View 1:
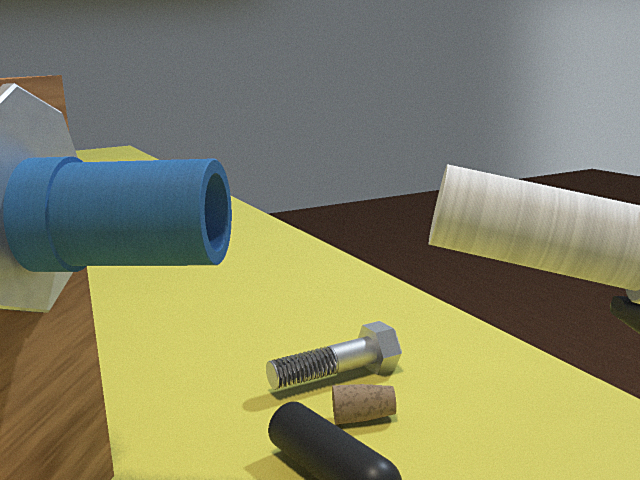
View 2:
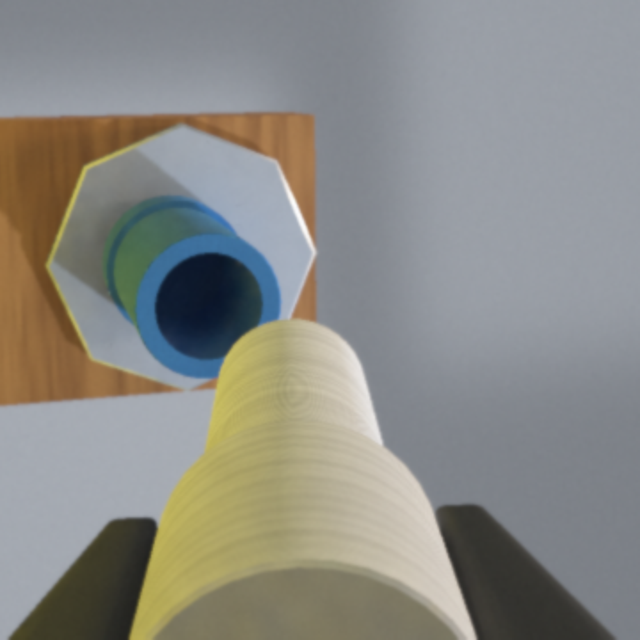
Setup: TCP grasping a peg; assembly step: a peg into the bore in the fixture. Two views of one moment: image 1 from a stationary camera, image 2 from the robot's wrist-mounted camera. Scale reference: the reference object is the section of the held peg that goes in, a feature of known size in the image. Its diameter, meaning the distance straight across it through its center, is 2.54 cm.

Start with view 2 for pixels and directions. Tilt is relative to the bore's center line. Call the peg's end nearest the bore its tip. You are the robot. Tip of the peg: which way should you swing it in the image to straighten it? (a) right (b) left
b
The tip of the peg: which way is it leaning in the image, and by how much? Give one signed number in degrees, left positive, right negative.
-14°
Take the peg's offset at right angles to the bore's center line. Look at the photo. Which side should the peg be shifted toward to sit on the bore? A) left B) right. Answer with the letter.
A
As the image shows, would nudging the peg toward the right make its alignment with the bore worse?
Yes
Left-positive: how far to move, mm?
1.3 mm
